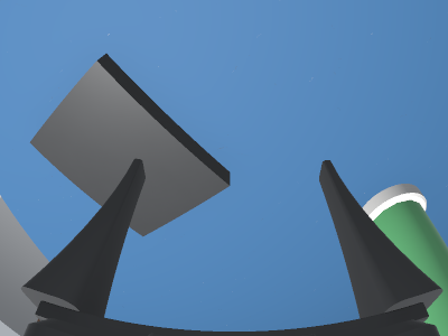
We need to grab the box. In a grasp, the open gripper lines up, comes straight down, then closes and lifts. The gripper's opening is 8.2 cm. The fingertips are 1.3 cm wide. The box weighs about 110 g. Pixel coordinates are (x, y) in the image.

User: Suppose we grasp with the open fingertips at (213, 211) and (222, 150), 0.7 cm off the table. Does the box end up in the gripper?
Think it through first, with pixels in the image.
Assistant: Way in: clear.
The fingers overlap it by 1.3 cm from their tips.
They meet a corner or a slope.
That's too steep for friction to hold.
Answer: No
